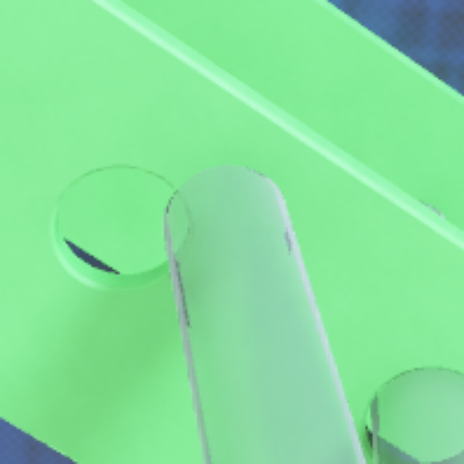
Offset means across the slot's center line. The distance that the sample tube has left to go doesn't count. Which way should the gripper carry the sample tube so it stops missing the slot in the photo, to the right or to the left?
It should carry it to the left.
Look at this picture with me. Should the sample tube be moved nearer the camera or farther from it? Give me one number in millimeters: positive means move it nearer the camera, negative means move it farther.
-4.1 mm
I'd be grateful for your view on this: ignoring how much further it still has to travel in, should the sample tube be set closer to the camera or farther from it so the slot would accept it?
farther
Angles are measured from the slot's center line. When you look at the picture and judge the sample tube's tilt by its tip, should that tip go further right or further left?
The tip should go further right.
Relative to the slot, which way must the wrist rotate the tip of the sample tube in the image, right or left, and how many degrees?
Right, 8.6 degrees
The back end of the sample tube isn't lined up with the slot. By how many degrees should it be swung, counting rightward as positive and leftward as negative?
-8.6°
